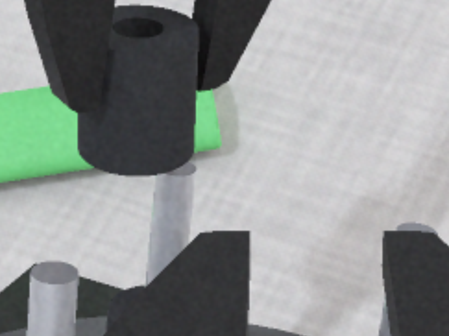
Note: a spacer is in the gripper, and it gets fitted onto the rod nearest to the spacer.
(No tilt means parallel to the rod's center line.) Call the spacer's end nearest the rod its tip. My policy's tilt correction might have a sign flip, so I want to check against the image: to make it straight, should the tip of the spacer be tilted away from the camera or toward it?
The tip should be tilted toward the camera.
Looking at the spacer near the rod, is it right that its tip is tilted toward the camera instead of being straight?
No
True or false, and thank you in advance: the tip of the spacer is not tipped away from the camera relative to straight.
False
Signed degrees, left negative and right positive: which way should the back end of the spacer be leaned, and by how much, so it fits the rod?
+3°
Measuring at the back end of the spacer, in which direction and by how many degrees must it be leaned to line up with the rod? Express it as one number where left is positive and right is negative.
-3°
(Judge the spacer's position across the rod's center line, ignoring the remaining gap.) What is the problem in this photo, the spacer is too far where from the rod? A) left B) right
A
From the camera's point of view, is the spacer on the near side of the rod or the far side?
The near side.
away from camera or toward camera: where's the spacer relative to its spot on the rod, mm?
toward camera, 3 mm
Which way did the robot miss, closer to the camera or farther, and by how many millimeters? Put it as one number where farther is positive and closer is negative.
-3 mm
